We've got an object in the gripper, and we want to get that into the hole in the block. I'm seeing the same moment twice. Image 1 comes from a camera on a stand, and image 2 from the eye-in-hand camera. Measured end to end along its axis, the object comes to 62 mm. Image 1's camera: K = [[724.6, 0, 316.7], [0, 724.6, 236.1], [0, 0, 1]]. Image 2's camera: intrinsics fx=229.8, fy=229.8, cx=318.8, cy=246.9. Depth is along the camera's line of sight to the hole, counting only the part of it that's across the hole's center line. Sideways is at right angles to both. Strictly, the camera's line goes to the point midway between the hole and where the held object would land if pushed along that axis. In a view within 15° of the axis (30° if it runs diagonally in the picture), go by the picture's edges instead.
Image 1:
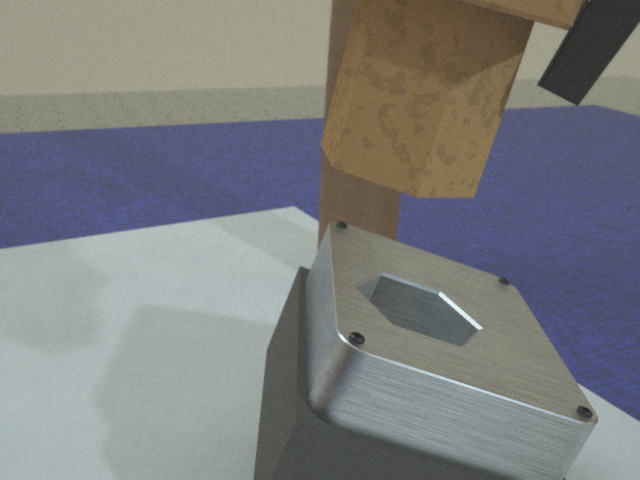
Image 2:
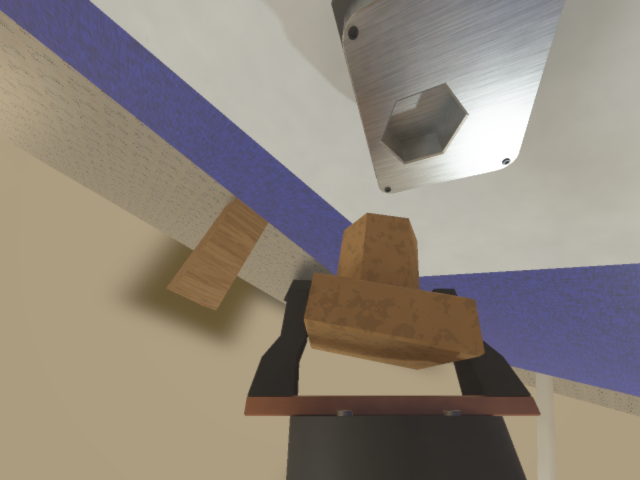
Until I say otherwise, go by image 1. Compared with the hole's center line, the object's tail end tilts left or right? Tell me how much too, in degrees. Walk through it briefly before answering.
Leading end at [394, 169]
30 mm back along its center line: [430, 51]
If it were straight, that would be at [443, 55]
The difference has a component of 12.9 px left
At about 4.21 px/mm, that's 12.9 / 4.21 = 3.1 mm
Its tail end leans asin(3.1 / 30) = 6° that way, so its leading end points right
Answer: 6° left
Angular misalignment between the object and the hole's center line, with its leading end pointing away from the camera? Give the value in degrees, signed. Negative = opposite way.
+2
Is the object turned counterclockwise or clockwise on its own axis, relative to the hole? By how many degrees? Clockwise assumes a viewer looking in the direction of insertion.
23° clockwise
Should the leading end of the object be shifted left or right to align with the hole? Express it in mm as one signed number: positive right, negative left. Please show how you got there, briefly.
Leading end at [394, 169], hole at [418, 306]
Gap along the axis ≈ 44.6 mm
Pushed straight in, it lands at [331, 319]
Its miss has a component of 73.8 px left
Scale that way ≈ 3.44 px/mm
Offset = 73.8 / 3.44 = 21.5 mm
Answer: +21.5
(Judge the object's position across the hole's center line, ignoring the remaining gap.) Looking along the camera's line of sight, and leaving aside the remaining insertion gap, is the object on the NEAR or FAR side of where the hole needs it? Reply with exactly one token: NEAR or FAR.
NEAR
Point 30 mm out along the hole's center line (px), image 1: [458, 222]
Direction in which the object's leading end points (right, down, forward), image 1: [-0.25, 0.91, 0.34]
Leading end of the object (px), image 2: [380, 235]
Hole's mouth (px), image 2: [421, 129]
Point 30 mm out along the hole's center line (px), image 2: [432, 164]
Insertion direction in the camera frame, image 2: [0.09, -0.82, 0.56]
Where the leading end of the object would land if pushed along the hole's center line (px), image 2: [376, 183]
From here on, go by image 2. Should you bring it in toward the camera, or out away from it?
In toward the camera
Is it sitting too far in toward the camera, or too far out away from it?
Too far out away from it
